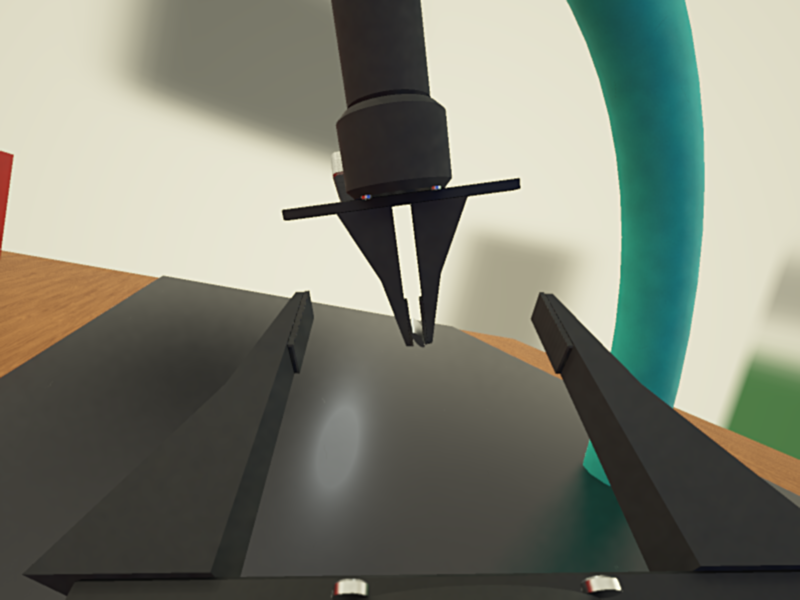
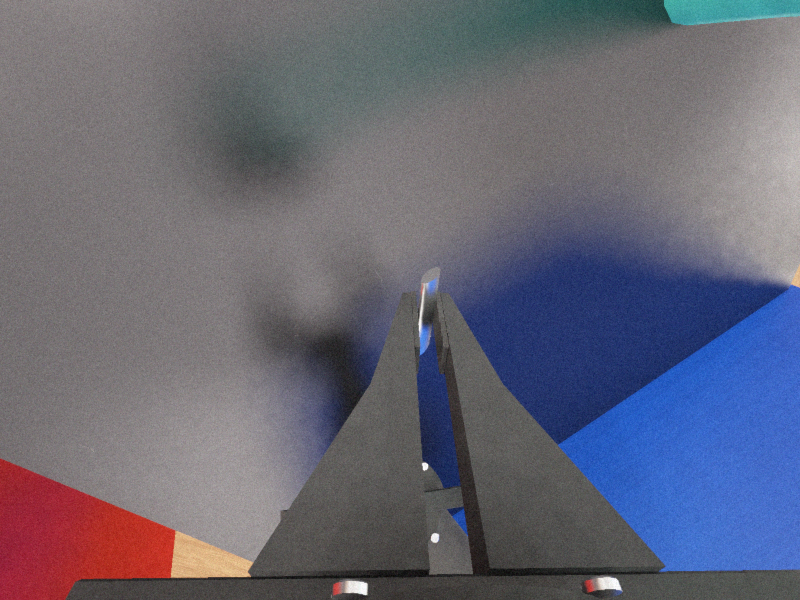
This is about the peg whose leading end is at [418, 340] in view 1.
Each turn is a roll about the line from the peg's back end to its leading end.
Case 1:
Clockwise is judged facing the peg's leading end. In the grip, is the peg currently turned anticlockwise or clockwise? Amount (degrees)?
31.1° anticlockwise
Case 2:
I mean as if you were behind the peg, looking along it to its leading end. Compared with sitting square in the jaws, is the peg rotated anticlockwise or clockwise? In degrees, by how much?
31.1° clockwise
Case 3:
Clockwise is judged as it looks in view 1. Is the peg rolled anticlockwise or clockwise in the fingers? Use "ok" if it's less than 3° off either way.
anticlockwise
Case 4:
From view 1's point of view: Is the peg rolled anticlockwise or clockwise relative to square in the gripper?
anticlockwise
